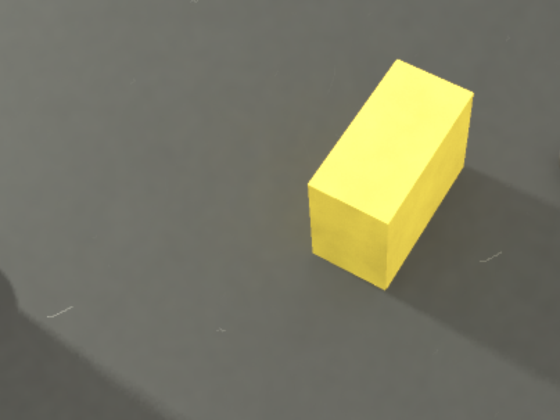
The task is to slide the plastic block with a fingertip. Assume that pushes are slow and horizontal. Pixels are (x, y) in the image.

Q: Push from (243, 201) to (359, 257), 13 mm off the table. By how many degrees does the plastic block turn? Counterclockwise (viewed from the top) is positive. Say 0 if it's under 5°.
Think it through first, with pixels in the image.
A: In the image, it goes mostly right.
The center of mass is at (391, 174). Projected to the push's height, it's at (390, 195).
The push's line passes below the center of mass.
Pushing right, below the center of mass, turns it counterclockwise.
Answer: 26
